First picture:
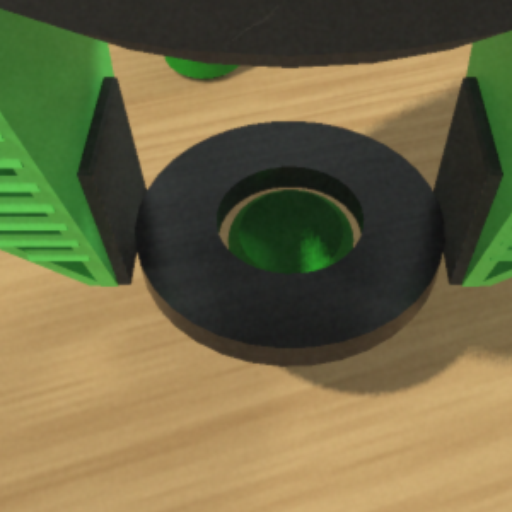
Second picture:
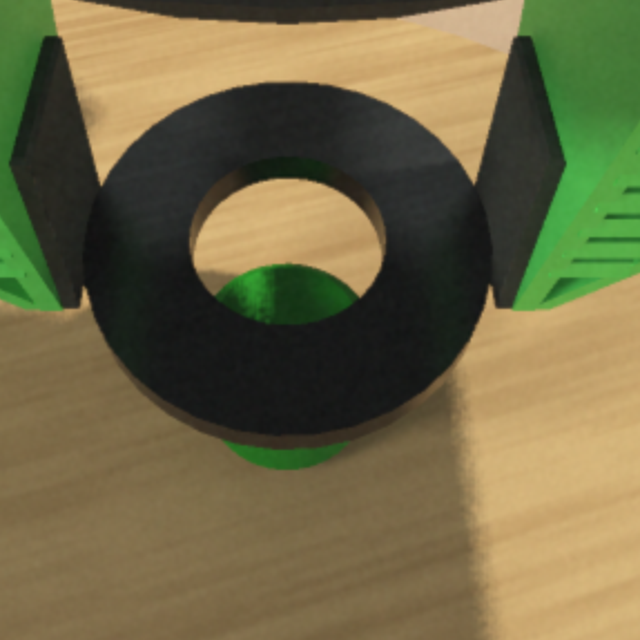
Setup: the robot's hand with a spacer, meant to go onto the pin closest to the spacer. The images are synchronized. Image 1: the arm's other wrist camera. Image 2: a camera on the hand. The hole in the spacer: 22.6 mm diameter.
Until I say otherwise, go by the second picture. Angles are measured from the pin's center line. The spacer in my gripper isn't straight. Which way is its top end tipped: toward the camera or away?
Toward the camera.

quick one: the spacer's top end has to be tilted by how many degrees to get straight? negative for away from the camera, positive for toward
-6°

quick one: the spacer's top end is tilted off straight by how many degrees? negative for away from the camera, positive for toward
+6°

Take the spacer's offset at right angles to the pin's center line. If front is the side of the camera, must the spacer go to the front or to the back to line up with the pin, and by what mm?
To the front, 6 mm.

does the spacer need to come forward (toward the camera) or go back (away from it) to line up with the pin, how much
forward, 6 mm
